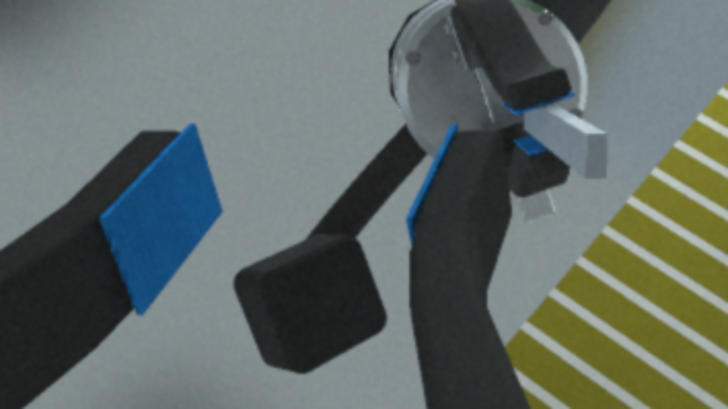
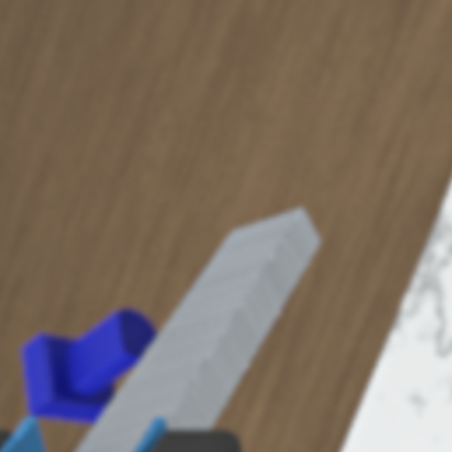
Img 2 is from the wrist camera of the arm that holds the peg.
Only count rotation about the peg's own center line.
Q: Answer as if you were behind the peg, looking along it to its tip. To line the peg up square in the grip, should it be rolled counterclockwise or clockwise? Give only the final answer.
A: Clockwise
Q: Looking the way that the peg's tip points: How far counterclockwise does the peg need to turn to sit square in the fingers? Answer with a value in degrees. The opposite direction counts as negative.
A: -19
